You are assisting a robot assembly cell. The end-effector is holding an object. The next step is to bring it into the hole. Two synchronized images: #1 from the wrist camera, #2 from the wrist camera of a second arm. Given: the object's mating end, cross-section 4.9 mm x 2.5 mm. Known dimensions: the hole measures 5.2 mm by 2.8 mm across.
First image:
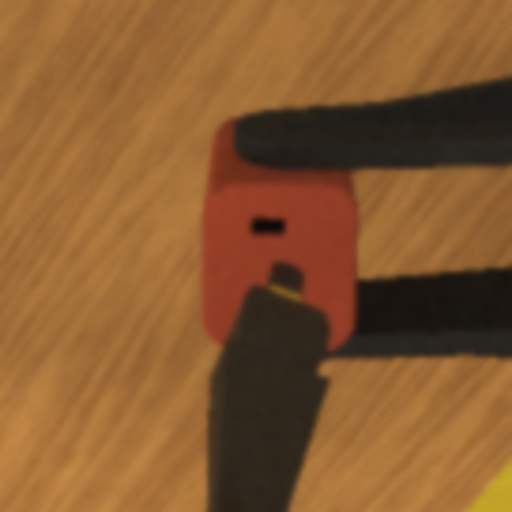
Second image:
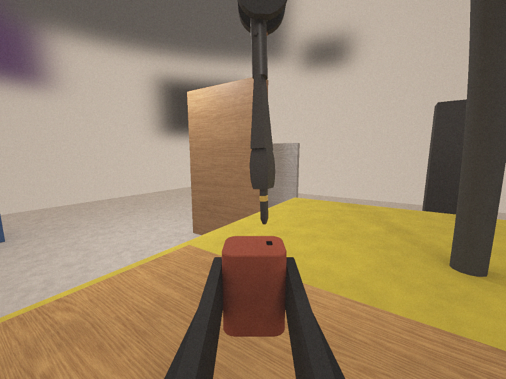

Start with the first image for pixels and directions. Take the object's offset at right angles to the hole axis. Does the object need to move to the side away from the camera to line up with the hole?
No

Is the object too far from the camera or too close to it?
Too far from the camera, by 2.5 mm.

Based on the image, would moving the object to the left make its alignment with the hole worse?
No

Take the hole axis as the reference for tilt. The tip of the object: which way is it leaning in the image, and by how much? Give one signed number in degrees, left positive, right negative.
-5°

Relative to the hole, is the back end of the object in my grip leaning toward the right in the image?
No

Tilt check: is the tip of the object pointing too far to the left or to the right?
right

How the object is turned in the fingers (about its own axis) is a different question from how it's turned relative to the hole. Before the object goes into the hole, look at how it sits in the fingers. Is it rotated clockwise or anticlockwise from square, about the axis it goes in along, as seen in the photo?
It's rotated clockwise from square.

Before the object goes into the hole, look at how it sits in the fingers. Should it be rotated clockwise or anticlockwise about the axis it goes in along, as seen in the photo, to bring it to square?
It should be rotated anticlockwise.

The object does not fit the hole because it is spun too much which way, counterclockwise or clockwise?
clockwise

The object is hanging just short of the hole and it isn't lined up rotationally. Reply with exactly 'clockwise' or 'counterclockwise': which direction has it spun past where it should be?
clockwise

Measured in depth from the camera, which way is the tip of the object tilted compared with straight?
Toward the camera

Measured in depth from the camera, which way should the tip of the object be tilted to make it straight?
Away from the camera
